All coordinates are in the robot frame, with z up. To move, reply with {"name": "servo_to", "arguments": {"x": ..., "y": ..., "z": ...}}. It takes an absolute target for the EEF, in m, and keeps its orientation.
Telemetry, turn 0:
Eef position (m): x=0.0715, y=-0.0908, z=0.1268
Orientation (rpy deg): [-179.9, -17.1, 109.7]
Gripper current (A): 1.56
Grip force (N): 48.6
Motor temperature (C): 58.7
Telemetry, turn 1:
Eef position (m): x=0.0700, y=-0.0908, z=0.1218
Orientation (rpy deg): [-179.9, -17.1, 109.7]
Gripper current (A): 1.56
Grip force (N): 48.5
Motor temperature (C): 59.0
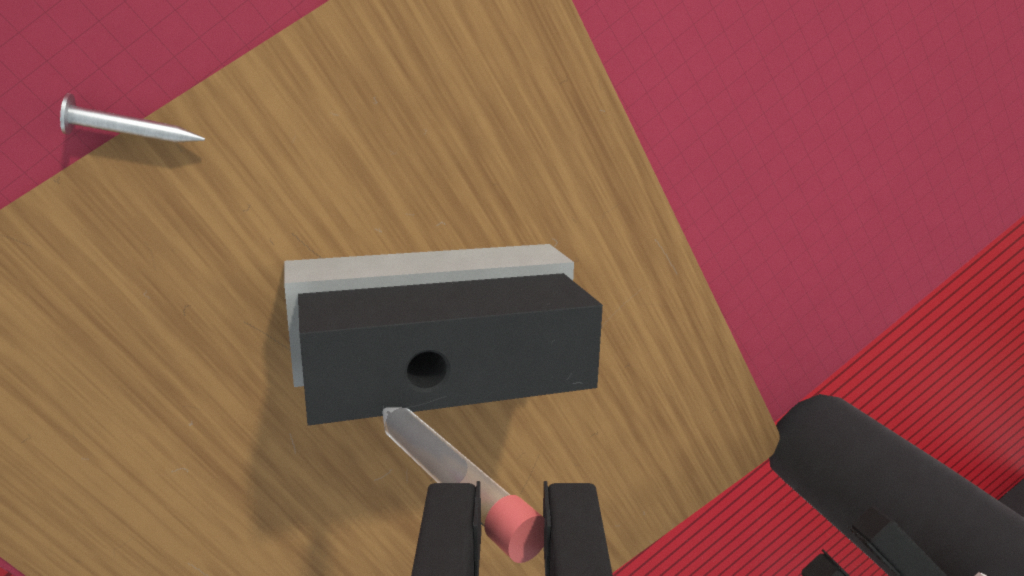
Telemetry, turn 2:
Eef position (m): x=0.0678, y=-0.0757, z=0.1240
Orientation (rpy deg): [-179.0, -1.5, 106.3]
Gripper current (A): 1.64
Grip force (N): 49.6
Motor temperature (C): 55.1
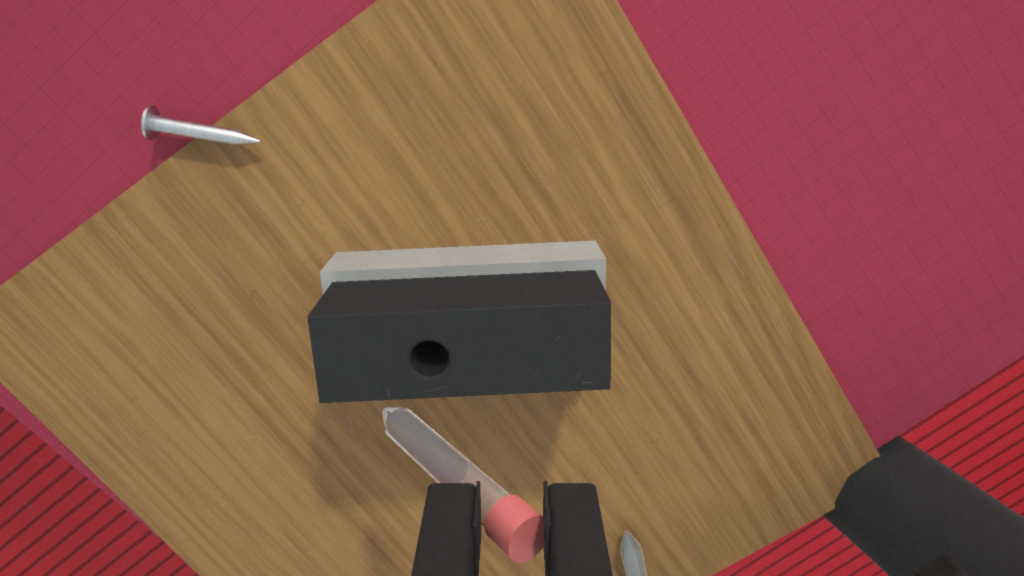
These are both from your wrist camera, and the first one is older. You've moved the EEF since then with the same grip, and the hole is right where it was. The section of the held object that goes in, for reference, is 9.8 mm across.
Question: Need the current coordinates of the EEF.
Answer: x=0.0678, y=-0.0757, z=0.1240
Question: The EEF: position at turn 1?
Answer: x=0.0700, y=-0.0908, z=0.1218
